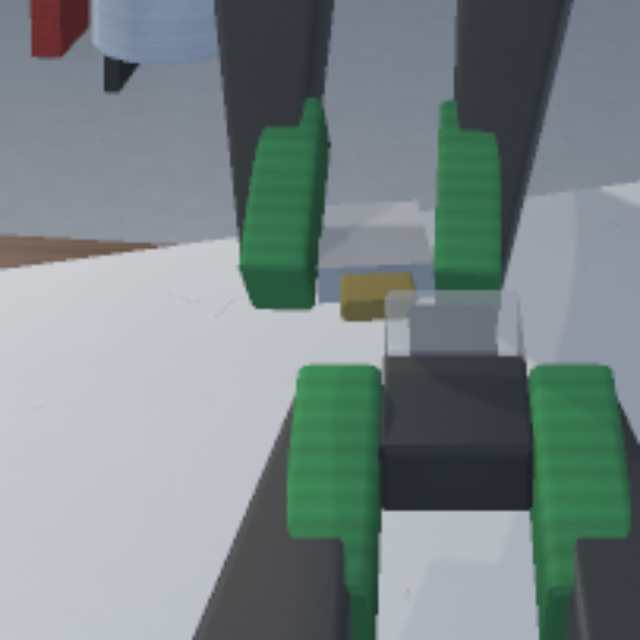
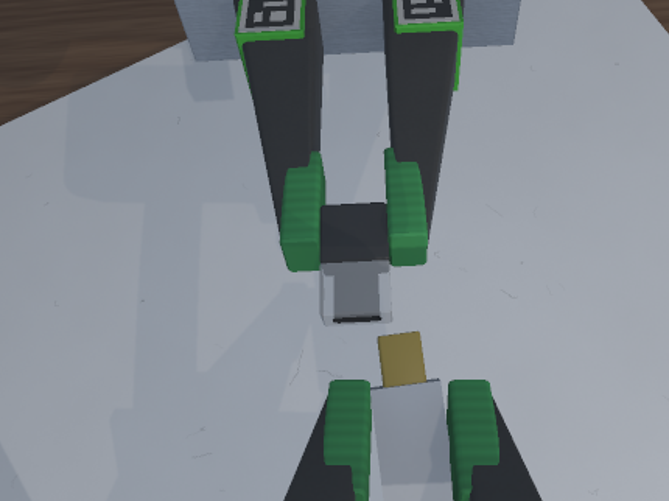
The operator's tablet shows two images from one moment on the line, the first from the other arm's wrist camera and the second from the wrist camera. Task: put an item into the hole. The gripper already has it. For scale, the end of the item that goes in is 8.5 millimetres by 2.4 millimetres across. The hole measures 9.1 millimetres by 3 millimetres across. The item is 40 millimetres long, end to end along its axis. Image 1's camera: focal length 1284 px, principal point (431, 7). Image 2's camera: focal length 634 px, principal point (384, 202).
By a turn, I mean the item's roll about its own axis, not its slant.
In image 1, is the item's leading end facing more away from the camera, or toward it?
Toward
